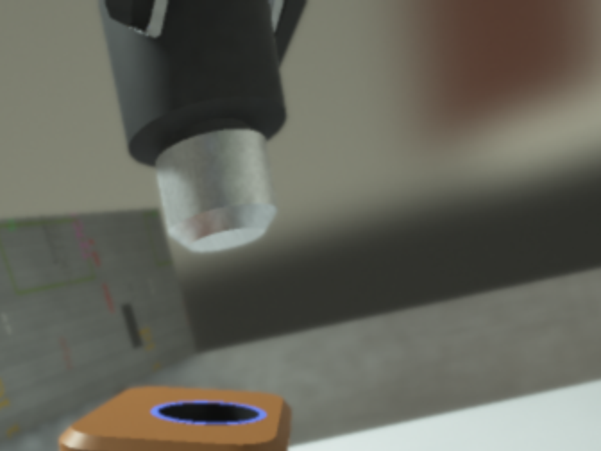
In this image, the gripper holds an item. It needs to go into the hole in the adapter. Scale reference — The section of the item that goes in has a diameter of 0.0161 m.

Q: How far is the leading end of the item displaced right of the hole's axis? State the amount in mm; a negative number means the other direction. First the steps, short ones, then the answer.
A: Leading end at (226, 240), hole at (208, 412)
Gap along the axis ≈ 25.5 mm
Pushed straight in, it lands at (220, 414)
Its miss has a component of 11.7 px right
Scale that way ≈ 6.19 px/mm
Offset = 11.7 / 6.19 = 1.9 mm
Answer: 1.9

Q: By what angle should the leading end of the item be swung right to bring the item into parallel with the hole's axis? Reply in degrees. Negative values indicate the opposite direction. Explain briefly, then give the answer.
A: Leading end at (226, 240)
20 mm back along its center line: (198, 89)
If it were straight, that would be at (231, 77)
The difference has a component of 32.5 px left
At about 7.28 px/mm, that's 32.5 / 7.28 = 4.5 mm
Its tail end leans asin(4.5 / 20) = 13° that way, so its leading end points right
Answer: -13

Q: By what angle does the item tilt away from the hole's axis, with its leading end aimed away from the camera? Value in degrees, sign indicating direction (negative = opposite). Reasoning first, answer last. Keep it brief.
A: If it were straight, the item would be seen about 92° from end-on
It's seen about 102° from end-on
Its tail end leans 102 - 92 = 10° away from the camera, so its leading end points towards the camera
Answer: -10

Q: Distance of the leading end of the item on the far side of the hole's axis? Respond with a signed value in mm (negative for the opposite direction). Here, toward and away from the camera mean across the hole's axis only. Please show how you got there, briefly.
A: Leading end at (226, 240), hole at (208, 412)
Gap along the axis ≈ 25.5 mm
Pushed straight in, it lands at (220, 414)
Its miss has a component of 1.4 px towards the camera
Scale that way ≈ 1.24 px/mm
Offset = 1.4 / 1.24 = 1.1 mm
Answer: -1.1
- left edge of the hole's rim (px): (157, 410)
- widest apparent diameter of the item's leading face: 77 px
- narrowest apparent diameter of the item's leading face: 17 px
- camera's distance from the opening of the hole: 10.8 cm
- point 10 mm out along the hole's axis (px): (210, 348)
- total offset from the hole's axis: 2.2 mm
